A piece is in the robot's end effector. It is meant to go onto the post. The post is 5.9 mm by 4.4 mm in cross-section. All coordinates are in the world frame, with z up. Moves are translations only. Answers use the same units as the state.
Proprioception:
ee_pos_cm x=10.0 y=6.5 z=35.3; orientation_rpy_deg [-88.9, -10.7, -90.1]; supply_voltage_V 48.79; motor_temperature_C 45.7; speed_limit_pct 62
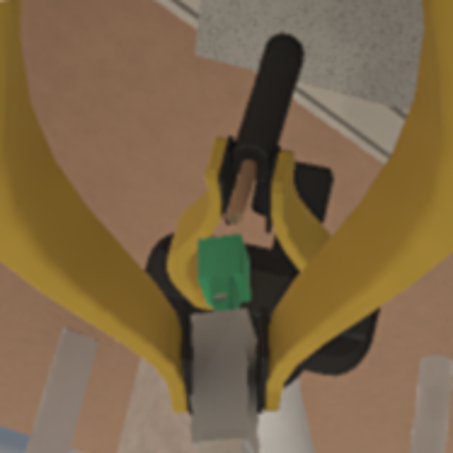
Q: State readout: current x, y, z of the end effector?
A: x=10.0 y=6.5 z=35.3
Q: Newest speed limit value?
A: 62%
